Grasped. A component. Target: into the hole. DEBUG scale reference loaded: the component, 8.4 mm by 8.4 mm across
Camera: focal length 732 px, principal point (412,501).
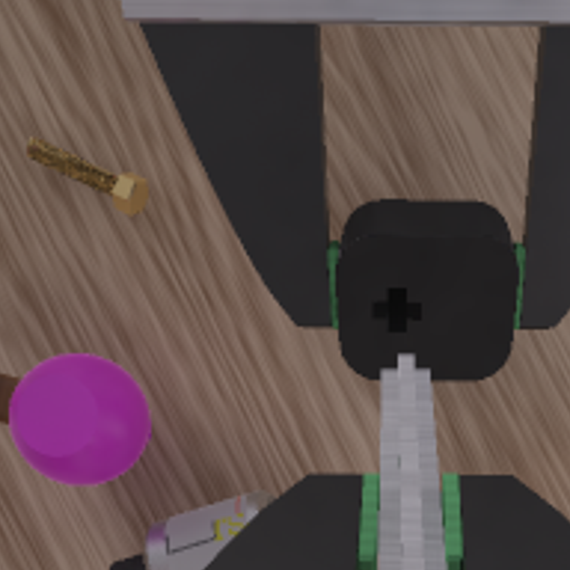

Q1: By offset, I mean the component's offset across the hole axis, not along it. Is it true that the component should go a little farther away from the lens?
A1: No
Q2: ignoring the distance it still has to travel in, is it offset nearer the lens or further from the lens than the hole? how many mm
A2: further from the lens, 1 mm
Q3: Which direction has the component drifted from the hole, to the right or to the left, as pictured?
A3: It has drifted to the right.
